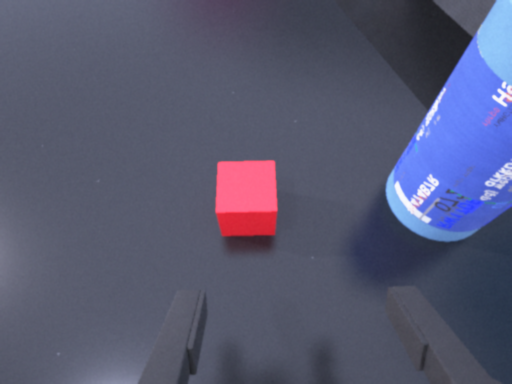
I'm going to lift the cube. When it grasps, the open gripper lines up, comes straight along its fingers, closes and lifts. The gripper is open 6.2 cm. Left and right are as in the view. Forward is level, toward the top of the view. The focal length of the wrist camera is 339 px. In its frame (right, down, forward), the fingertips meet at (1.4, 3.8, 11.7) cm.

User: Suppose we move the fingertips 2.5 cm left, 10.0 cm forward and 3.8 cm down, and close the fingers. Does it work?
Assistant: No

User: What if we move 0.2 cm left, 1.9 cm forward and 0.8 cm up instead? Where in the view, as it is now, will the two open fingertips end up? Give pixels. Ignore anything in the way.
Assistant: (201, 242) and (377, 239)

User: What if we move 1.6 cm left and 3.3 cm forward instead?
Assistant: (171, 216) and (328, 213)

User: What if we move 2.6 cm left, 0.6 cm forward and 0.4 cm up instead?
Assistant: (131, 282) and (311, 279)

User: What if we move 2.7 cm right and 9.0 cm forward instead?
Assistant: (277, 107) and (407, 105)
